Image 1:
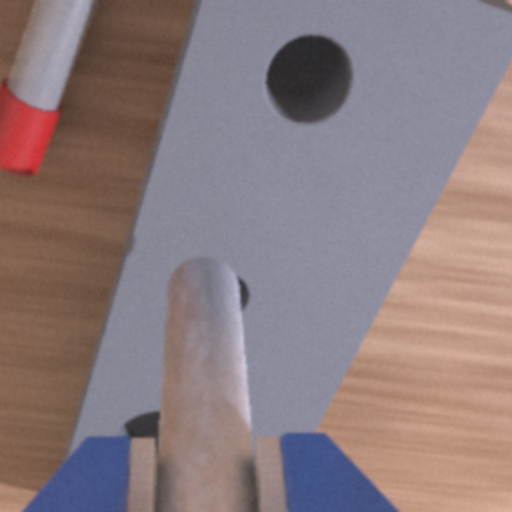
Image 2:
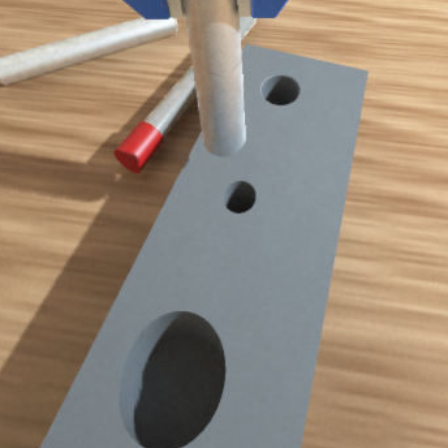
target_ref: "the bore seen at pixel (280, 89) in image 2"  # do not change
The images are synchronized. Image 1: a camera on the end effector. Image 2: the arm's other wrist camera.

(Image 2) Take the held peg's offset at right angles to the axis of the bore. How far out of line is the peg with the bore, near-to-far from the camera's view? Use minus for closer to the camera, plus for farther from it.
-24.2 mm

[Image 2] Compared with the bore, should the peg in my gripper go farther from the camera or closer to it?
It should go farther from the camera.

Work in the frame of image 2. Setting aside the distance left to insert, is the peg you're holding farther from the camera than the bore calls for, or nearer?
Nearer

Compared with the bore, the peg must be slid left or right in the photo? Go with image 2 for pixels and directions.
Right

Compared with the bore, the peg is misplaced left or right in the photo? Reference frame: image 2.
Left
